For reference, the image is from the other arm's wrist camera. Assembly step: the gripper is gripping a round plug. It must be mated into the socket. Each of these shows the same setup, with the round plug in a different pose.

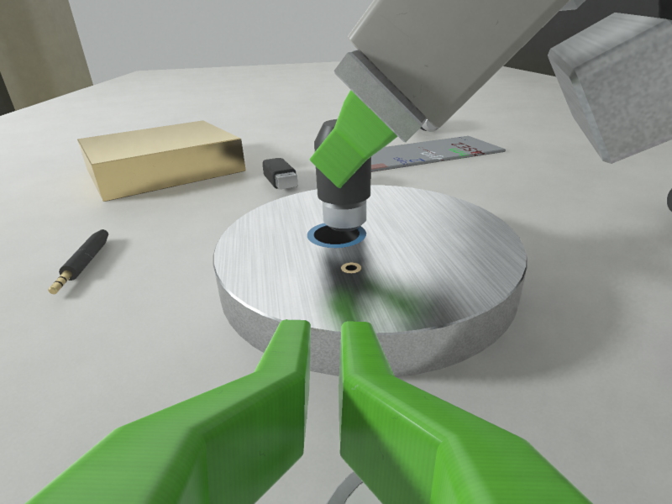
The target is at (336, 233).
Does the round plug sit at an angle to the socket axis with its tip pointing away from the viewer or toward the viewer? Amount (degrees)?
0 deg
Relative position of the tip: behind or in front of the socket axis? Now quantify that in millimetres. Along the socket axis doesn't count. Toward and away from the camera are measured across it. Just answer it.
7.1 mm behind

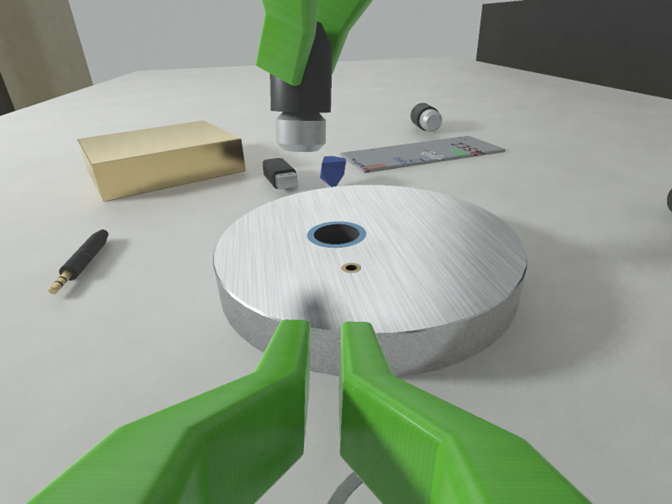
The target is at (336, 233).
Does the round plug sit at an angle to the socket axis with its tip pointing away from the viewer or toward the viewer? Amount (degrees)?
9 deg toward
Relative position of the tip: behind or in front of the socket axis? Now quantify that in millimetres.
2.8 mm behind

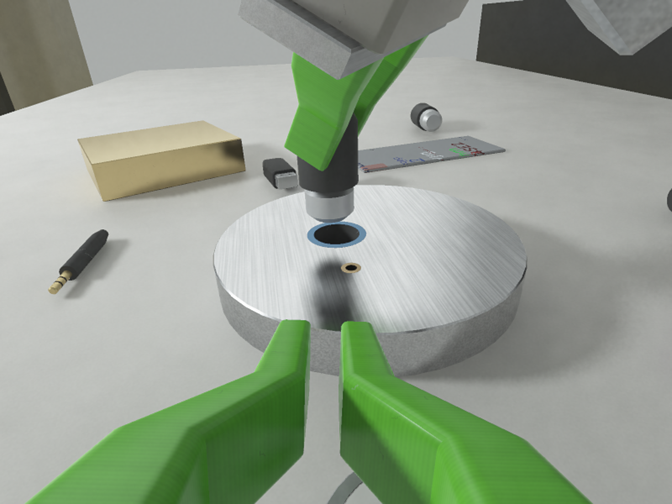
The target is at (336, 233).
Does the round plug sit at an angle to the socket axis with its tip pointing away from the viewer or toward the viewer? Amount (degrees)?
1 deg away
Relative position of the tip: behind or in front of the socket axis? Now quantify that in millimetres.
6.6 mm in front

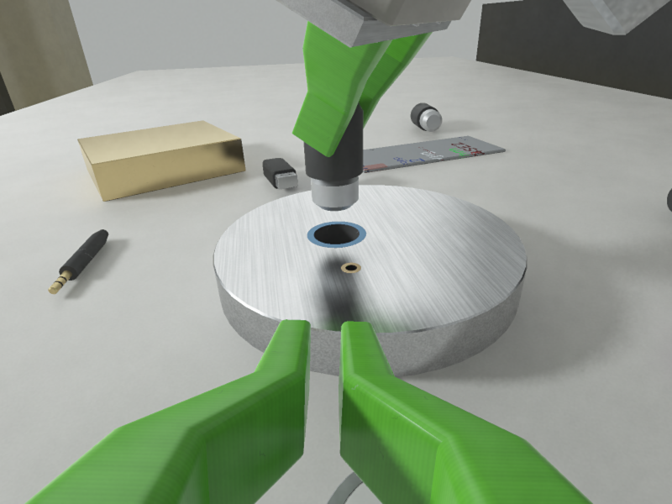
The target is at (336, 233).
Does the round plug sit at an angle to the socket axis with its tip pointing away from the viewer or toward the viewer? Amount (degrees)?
0 deg
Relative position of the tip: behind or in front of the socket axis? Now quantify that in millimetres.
0.0 mm

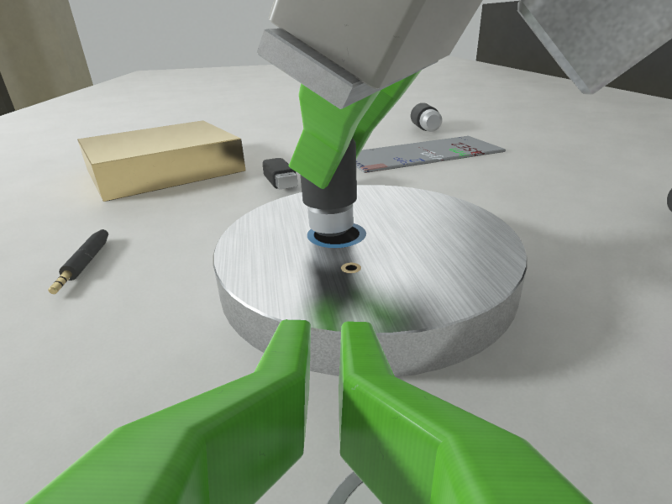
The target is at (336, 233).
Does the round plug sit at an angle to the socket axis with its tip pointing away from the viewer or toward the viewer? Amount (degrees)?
0 deg
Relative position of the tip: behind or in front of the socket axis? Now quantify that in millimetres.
2.9 mm behind

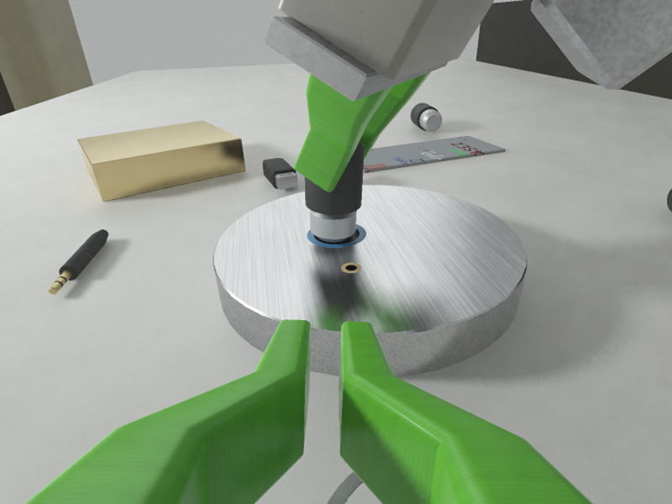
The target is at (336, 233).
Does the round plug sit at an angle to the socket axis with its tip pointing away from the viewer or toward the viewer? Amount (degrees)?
1 deg away
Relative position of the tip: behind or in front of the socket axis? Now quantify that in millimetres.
2.7 mm in front

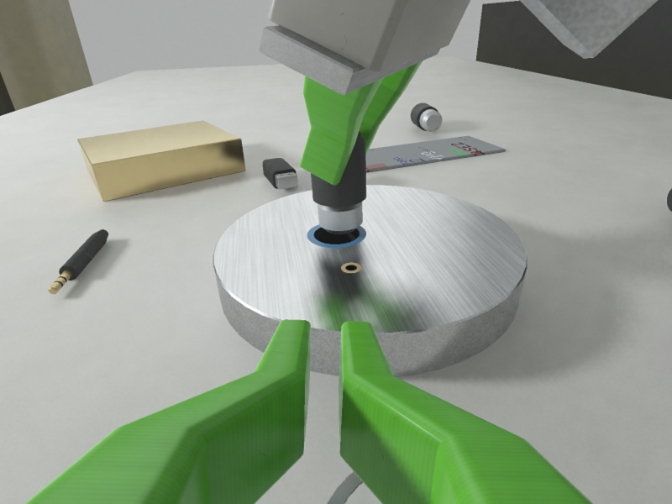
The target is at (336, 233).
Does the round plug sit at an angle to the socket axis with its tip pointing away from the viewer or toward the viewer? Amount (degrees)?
1 deg toward
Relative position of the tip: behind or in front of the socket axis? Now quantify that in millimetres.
5.2 mm behind

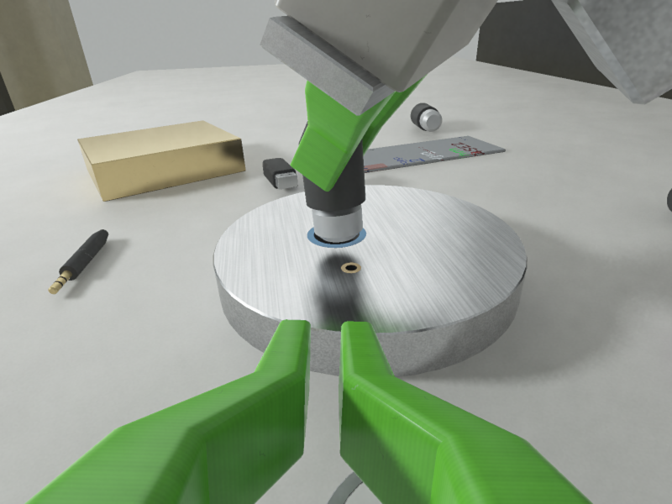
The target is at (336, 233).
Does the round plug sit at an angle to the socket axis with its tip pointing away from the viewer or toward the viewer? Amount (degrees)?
4 deg toward
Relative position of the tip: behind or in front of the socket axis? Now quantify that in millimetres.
12.6 mm in front
